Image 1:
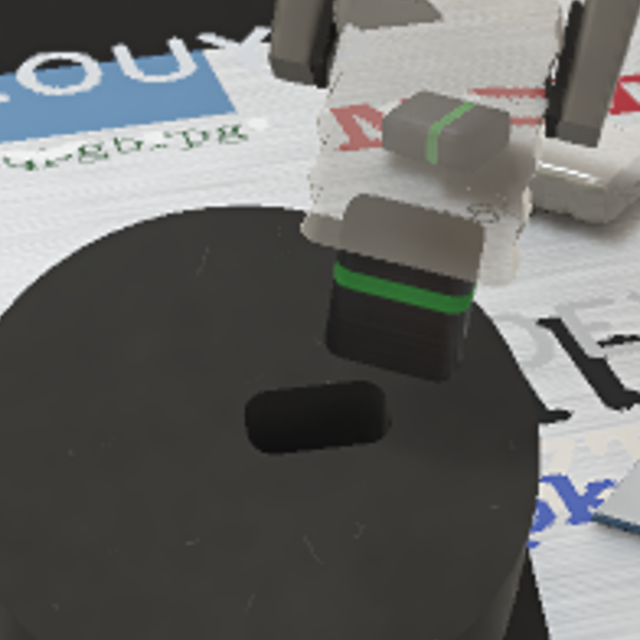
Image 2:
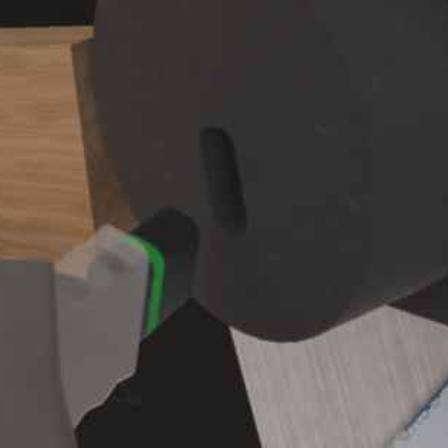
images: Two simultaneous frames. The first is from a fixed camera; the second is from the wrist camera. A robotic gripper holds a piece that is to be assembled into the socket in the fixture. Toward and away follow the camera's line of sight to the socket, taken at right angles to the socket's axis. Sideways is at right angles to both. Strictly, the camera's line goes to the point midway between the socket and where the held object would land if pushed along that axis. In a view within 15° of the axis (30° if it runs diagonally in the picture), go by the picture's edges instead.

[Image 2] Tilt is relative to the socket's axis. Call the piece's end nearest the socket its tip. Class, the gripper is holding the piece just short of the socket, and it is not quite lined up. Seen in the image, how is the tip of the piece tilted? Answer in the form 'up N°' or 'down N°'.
up 13°
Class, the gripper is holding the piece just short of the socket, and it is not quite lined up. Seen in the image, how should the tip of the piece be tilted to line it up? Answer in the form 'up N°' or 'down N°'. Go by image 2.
down 13°
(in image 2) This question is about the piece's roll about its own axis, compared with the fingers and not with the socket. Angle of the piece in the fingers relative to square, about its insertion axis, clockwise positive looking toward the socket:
+3°
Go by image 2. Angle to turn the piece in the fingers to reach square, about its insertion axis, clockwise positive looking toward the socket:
-3°
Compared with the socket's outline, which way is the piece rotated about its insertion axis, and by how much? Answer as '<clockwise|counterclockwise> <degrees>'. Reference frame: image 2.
clockwise 26
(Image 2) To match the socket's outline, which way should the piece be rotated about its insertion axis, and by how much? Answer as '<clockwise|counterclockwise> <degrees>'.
counterclockwise 26
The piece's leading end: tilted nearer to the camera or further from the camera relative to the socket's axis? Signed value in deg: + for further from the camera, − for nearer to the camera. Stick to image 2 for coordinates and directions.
15
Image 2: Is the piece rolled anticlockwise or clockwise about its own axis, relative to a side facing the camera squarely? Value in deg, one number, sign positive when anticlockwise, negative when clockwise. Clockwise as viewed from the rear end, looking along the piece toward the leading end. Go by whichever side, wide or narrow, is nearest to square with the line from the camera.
31
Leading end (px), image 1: x=392, y=352
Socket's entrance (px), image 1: x=317, y=417
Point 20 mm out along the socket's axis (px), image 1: x=326, y=325
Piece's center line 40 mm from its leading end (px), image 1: x=441, y=70
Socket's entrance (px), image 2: x=223, y=179
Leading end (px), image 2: x=176, y=252
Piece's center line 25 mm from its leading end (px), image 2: x=79, y=333
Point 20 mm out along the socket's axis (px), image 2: x=123, y=214
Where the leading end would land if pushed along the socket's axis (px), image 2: x=233, y=230
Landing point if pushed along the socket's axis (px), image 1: x=385, y=405
